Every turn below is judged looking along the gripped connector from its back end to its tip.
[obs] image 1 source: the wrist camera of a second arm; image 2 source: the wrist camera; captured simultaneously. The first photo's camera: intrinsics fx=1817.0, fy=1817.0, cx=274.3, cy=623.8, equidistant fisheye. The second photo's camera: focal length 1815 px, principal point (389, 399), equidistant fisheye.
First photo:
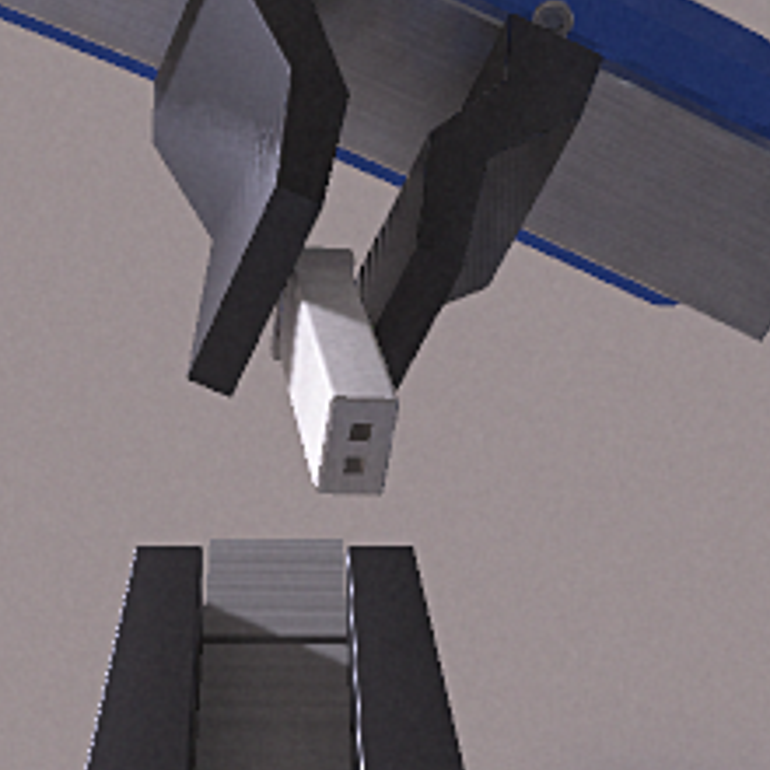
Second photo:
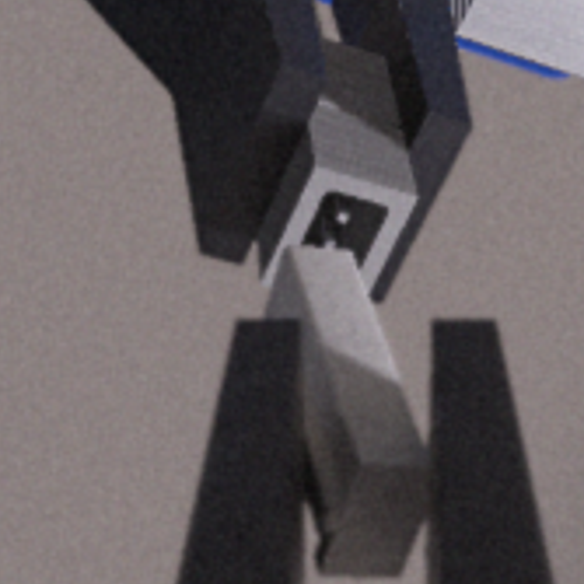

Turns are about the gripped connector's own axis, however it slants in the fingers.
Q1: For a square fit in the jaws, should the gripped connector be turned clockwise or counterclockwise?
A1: counterclockwise
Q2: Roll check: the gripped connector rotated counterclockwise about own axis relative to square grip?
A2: no
